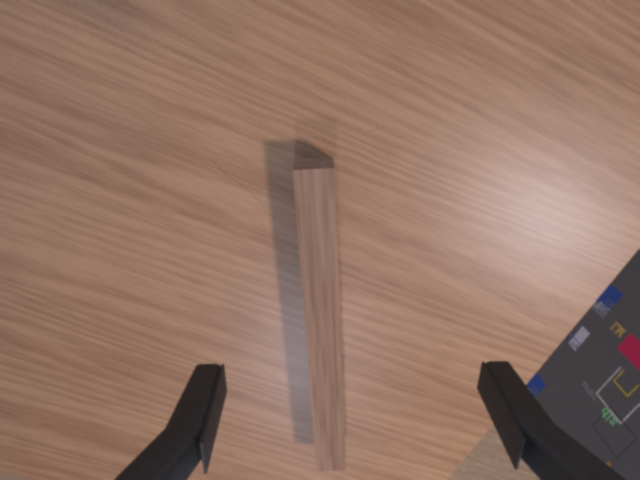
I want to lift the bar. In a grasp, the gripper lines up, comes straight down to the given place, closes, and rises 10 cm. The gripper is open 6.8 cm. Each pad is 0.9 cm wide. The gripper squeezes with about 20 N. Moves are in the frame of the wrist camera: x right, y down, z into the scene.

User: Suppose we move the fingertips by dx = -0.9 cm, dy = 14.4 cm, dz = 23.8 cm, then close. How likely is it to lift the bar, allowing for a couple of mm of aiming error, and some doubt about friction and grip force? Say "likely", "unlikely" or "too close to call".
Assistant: likely
